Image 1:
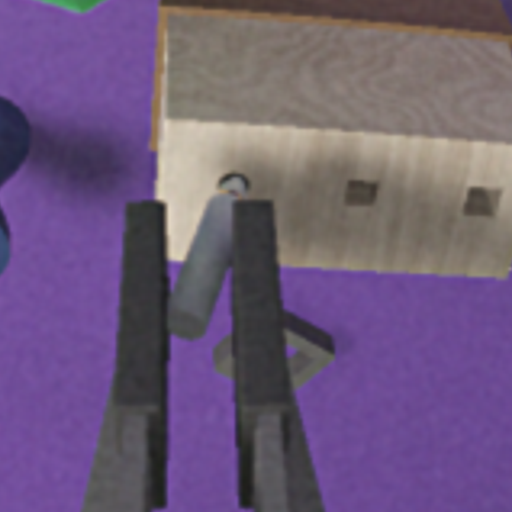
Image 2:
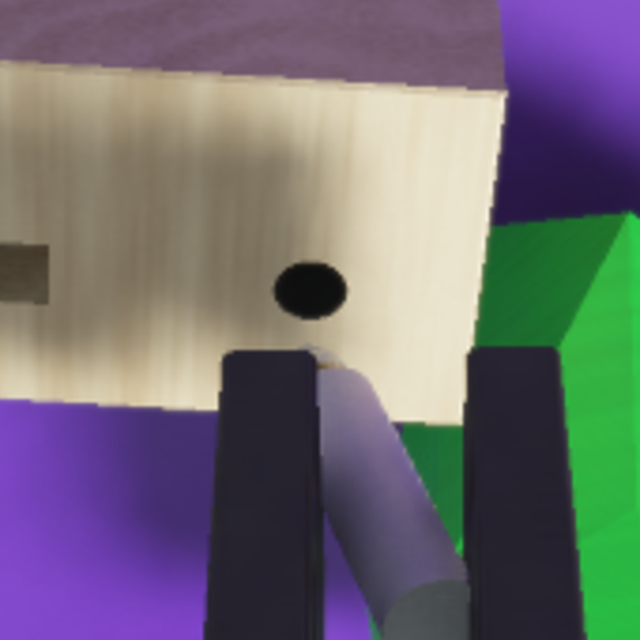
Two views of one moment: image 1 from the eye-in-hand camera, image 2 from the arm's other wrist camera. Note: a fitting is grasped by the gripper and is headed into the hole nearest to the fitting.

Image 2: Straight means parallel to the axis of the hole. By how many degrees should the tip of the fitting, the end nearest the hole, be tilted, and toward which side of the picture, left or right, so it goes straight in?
15.9° to the right
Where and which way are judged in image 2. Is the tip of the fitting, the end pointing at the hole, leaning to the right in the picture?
No
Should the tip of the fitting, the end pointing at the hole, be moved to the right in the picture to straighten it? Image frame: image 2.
Yes
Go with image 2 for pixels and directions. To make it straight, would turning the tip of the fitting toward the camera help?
Yes
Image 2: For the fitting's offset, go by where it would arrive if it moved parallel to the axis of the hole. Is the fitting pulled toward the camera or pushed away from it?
pushed
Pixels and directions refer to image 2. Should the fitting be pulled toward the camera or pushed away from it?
pulled
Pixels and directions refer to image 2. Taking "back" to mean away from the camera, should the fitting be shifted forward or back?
forward
